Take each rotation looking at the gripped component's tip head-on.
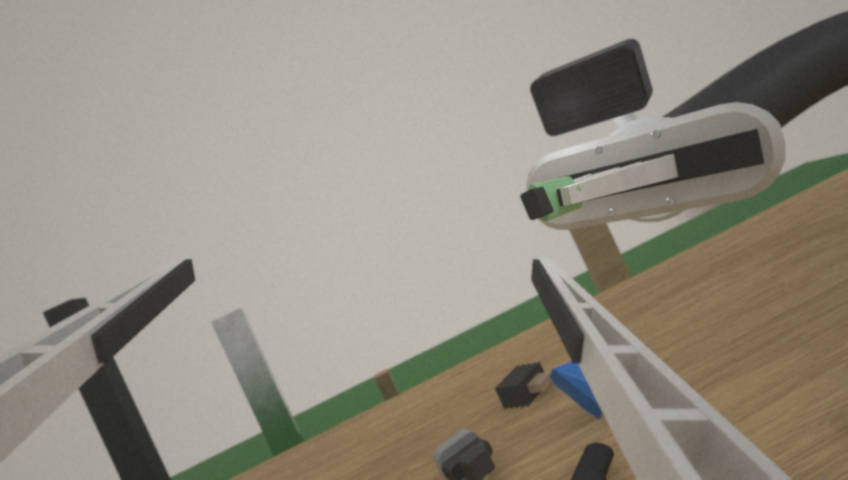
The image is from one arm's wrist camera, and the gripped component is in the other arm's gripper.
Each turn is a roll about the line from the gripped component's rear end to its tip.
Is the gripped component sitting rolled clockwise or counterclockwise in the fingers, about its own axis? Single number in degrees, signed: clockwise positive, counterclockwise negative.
-11

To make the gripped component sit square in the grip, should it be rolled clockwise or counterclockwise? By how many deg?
11° clockwise

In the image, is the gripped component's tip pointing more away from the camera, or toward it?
Toward
